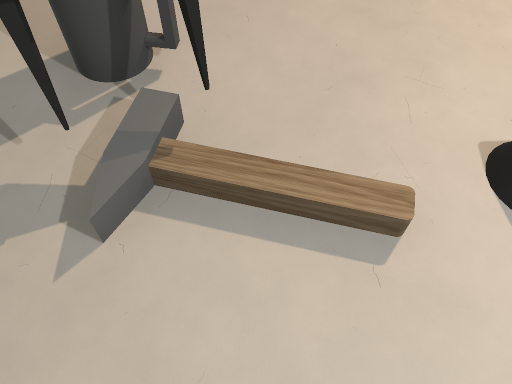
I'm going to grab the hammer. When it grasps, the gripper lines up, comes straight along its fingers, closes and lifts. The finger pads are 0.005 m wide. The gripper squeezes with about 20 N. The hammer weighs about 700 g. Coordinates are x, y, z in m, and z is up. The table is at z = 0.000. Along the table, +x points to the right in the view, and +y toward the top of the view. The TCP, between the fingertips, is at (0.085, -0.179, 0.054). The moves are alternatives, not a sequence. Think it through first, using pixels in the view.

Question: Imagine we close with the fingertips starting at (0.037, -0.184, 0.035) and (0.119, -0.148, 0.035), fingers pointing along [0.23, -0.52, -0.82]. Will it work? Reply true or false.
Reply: Open fingertips: (73, 133) and (199, 97)
Their height above the table: 0.035 m
Way in: clear.
Between the pads: nothing. They close 0.004 m short of it.
Answer: false

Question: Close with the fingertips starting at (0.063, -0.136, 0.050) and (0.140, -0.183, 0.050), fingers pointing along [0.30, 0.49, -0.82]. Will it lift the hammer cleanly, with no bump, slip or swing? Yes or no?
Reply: Open fingertips: (119, 69) and (225, 118)
Their height above the table: 0.050 m
Way in: clear.
Between the pads: nothing. They close 0.023 m short of it.
Answer: No
